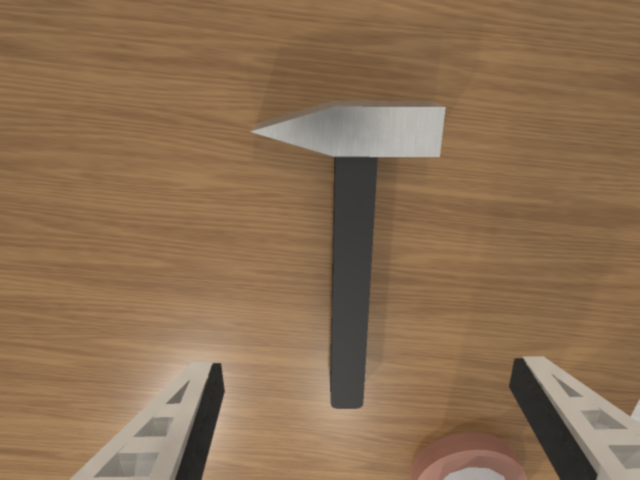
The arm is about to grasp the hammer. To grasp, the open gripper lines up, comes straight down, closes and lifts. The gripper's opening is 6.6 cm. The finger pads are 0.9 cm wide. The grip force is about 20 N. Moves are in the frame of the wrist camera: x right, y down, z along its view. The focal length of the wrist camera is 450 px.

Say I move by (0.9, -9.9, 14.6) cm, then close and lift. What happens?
A finger hits the hammer on the way in.

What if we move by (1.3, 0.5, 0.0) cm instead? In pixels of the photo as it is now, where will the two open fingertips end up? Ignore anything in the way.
(280, 396) and (568, 392)

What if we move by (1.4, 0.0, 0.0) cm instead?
(283, 375) and (570, 370)

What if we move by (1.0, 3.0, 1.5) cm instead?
(274, 474) and (526, 470)
